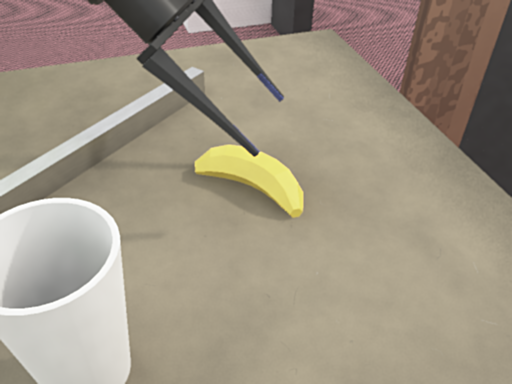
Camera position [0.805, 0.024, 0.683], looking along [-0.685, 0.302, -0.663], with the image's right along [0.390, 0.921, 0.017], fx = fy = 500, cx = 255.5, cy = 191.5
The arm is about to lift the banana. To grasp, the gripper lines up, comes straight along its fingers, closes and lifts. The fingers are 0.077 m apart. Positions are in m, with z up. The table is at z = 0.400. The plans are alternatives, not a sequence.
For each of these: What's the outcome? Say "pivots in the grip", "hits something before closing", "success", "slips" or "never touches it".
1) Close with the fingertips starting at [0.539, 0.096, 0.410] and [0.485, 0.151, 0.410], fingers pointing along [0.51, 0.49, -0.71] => hits something before closing
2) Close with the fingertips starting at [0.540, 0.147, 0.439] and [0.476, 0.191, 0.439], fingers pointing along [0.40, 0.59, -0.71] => never touches it
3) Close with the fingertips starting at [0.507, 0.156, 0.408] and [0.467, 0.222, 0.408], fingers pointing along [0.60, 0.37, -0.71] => hits something before closing
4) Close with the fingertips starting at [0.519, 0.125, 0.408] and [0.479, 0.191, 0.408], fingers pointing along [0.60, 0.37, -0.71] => success
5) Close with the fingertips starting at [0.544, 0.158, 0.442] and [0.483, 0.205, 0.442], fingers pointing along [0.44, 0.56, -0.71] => never touches it
